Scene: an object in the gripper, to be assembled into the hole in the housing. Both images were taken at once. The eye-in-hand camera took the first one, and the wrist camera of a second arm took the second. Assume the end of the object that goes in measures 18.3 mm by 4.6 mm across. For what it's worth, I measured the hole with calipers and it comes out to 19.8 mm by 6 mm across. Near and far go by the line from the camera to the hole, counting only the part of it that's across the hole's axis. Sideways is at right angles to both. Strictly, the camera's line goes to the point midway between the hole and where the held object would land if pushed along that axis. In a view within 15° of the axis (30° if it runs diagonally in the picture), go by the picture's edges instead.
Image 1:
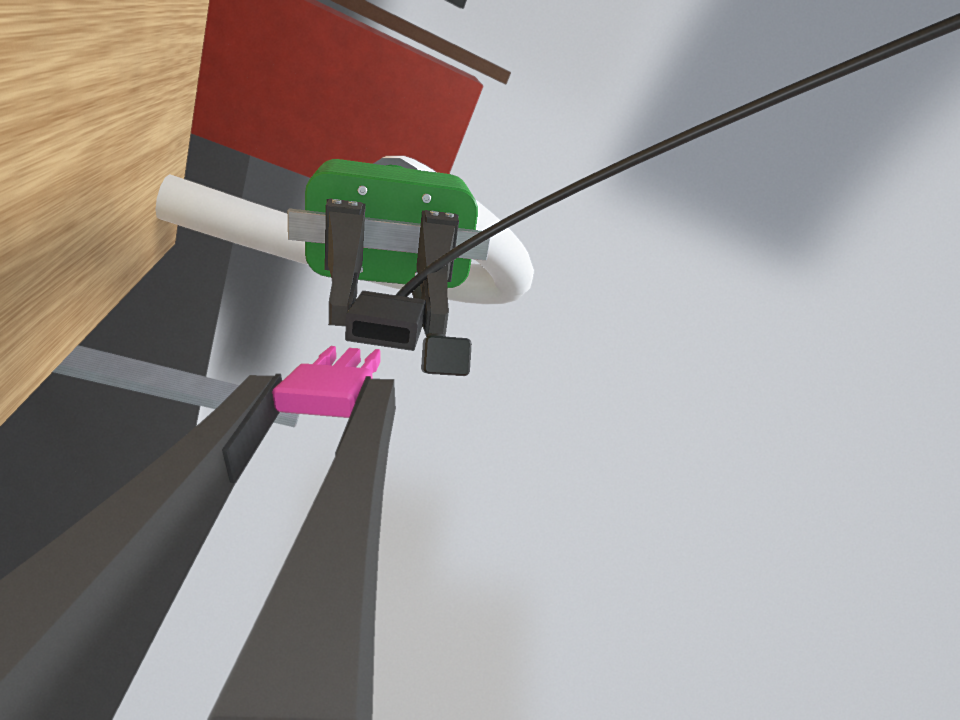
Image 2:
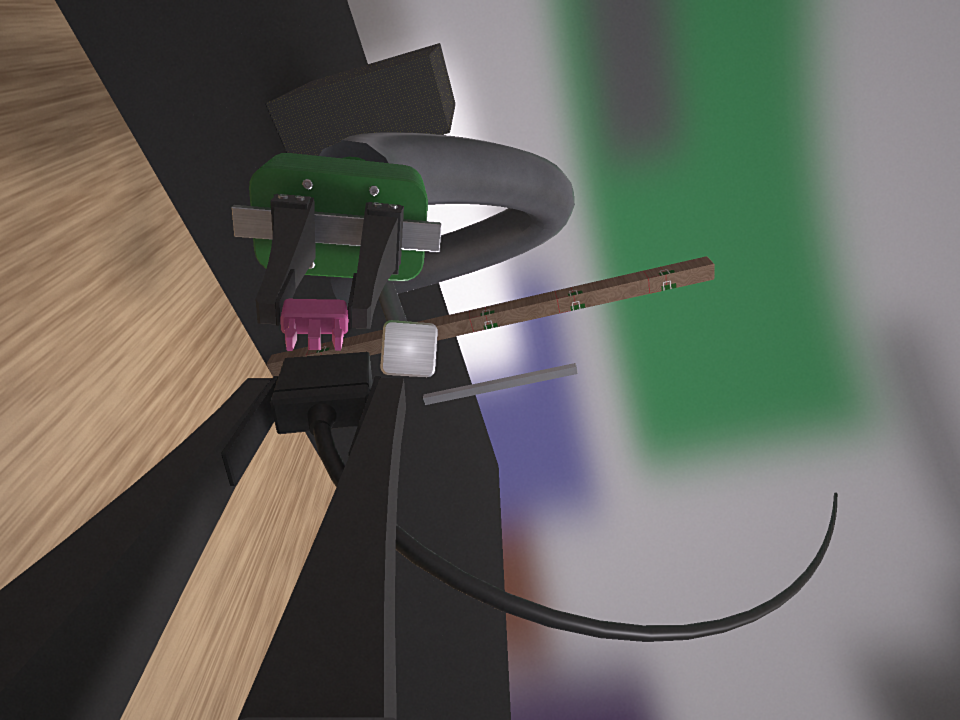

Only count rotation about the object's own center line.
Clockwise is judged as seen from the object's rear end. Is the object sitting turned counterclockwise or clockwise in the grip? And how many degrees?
0°
